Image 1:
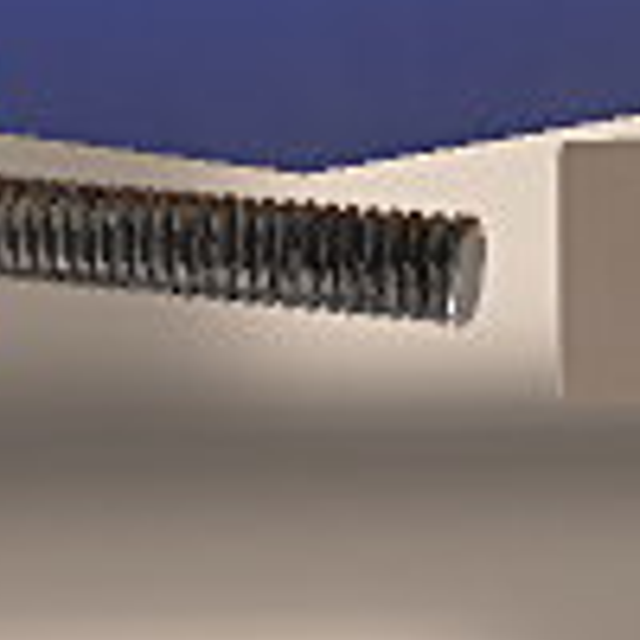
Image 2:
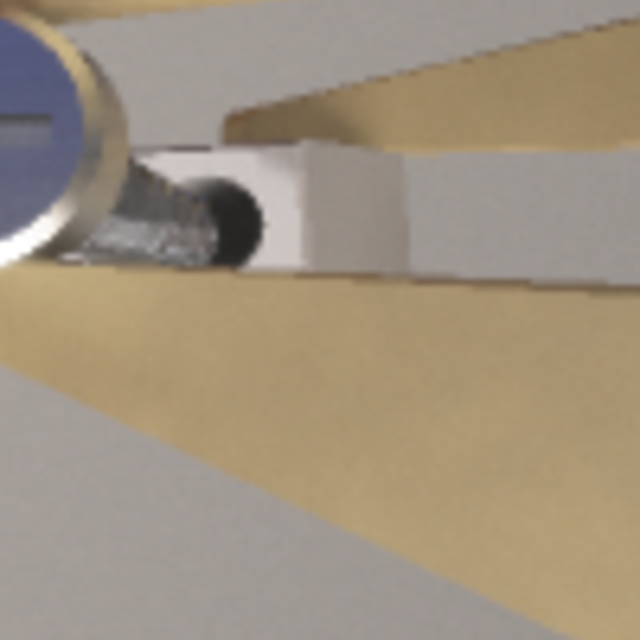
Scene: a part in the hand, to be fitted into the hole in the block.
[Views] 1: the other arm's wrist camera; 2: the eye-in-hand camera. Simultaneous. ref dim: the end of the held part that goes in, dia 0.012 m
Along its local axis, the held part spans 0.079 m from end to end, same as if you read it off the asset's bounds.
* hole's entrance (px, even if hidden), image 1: [586, 256]
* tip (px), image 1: [472, 271]
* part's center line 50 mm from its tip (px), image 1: [32, 229]
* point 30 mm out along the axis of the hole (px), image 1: [306, 262]
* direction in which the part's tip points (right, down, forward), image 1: [0.93, 0.11, -0.34]
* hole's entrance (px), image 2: [207, 225]
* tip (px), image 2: [162, 235]
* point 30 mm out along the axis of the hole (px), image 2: [122, 224]
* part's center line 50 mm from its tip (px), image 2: [47, 178]
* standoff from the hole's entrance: 12.2 mm
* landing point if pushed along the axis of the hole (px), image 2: [195, 235]
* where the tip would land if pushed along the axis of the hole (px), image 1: [590, 269]
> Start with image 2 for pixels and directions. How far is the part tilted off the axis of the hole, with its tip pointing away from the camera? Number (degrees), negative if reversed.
6
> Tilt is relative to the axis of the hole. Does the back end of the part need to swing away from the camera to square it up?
Yes
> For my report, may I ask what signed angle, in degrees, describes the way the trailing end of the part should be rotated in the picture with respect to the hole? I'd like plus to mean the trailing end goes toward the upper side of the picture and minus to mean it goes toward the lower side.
-6°
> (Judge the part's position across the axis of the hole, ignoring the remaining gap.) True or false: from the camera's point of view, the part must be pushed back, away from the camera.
False
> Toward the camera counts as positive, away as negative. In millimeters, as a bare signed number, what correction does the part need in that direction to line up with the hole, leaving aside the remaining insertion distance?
1.4
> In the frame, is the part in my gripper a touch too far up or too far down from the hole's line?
down
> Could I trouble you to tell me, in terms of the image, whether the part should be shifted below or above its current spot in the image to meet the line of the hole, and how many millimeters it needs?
Above, 1.3 mm
